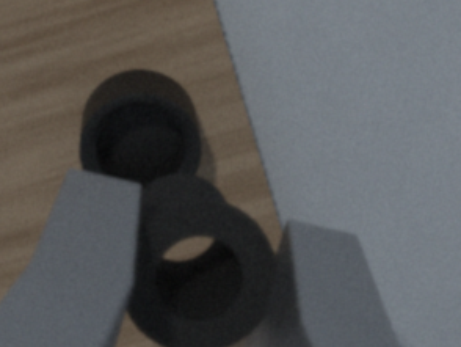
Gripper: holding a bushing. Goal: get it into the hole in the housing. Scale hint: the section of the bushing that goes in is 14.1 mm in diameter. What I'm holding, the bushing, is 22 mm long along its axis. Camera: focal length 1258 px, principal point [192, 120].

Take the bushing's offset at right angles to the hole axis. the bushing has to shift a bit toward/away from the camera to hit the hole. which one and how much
away, 2 mm

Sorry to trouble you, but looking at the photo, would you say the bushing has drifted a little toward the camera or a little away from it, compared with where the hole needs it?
toward

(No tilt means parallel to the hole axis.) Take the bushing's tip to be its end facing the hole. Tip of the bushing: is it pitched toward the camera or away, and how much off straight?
Away, 6.8°

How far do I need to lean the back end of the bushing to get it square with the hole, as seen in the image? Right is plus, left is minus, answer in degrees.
-4.2°

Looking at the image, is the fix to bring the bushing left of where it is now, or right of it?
The fix is to bring it left.

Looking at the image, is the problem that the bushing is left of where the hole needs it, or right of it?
It's right of it.

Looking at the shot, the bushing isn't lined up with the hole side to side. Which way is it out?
Right
